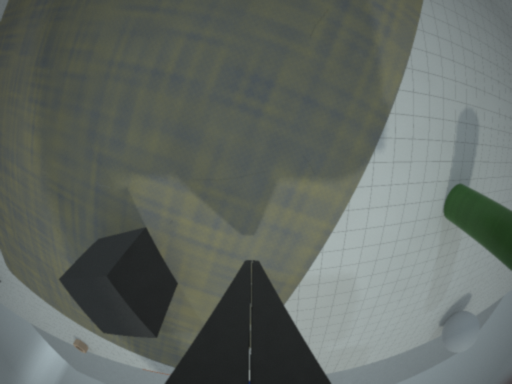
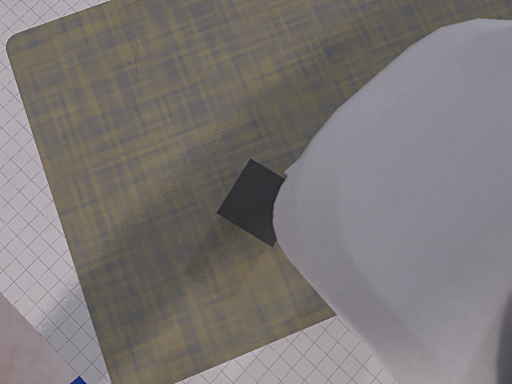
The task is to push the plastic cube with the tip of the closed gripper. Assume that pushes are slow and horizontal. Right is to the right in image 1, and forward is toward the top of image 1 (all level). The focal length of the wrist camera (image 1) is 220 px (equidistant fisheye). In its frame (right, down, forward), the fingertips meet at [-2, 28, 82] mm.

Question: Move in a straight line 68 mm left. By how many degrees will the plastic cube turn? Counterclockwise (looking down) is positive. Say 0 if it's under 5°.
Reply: 48

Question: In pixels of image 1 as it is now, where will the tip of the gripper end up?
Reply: [104, 253]

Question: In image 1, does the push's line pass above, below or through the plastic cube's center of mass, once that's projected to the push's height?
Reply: Above it

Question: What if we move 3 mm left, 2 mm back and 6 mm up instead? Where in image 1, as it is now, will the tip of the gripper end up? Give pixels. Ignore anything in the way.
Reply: [243, 278]

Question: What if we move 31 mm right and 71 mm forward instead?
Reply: [350, 69]

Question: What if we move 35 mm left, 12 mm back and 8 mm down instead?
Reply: [177, 271]
